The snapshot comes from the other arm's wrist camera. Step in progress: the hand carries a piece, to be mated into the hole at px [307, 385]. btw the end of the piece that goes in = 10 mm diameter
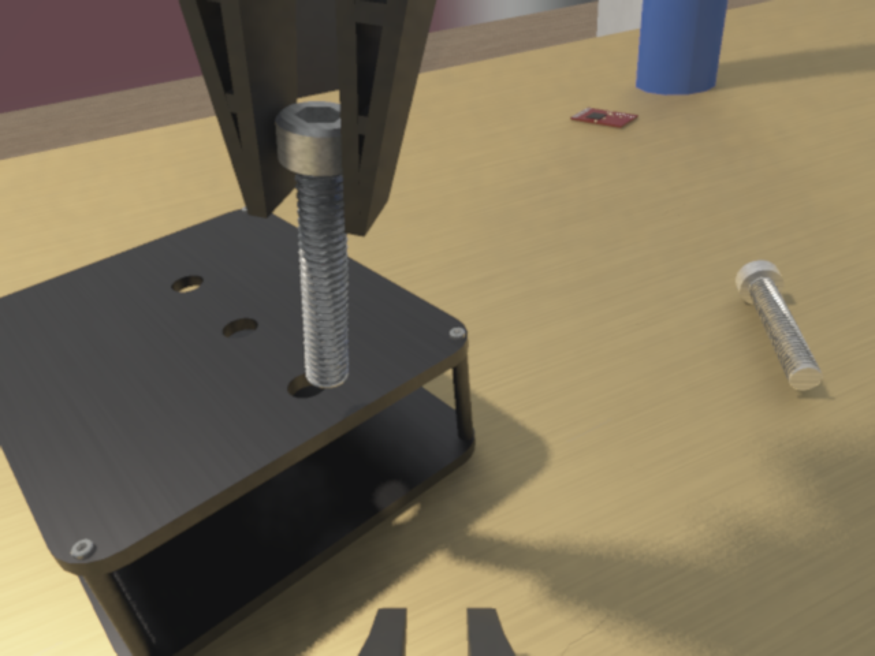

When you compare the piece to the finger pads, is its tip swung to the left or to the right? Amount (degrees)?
0.0°
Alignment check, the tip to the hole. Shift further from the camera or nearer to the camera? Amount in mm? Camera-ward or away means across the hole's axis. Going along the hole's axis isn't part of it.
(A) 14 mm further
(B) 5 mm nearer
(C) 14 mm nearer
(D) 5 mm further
A
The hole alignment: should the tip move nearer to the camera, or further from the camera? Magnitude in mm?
further, 14 mm
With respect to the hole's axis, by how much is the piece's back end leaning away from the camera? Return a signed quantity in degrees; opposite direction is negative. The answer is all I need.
-5.4
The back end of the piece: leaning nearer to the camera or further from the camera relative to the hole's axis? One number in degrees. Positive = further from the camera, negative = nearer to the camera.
-5.4
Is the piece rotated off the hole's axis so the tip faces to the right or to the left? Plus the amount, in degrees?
left, 7.9°
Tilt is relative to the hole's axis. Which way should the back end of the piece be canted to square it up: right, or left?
It should be canted left.
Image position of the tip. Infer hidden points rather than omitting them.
[327, 374]
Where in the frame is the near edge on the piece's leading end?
[330, 388]
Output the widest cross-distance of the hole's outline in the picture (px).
42 px
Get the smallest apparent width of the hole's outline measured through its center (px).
25 px
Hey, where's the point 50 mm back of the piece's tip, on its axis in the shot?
[321, 177]
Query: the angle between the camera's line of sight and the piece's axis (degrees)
48.2°
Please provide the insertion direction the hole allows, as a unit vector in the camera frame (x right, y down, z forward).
[0.08, 0.81, 0.58]
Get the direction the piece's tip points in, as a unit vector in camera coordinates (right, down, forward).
[-0.08, 0.78, 0.62]
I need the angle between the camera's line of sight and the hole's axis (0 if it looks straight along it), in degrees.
52.4°
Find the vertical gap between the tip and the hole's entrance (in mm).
12 mm
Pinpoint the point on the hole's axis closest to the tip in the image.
[298, 347]
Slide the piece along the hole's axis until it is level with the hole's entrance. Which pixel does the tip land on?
[335, 413]
